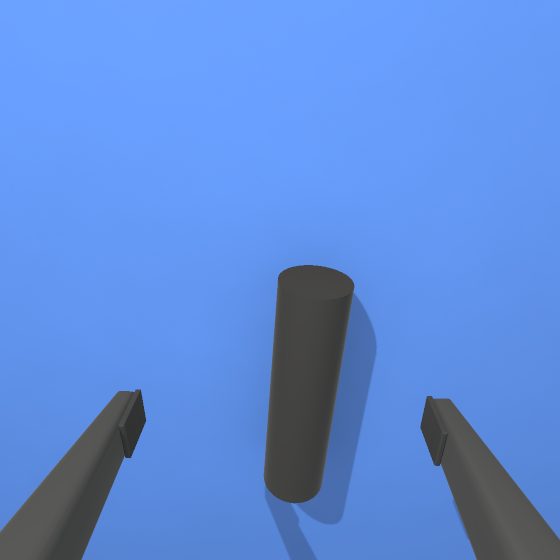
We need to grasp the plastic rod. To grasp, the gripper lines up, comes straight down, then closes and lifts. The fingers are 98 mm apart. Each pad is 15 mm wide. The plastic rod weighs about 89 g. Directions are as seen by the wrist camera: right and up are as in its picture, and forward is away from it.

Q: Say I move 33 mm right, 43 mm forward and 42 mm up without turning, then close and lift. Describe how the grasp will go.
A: It's held firmly, and lifts cleanly.

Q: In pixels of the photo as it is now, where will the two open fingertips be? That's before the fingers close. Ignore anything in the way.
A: [246, 285] and [463, 289]

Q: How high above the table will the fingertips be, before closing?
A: 6 mm
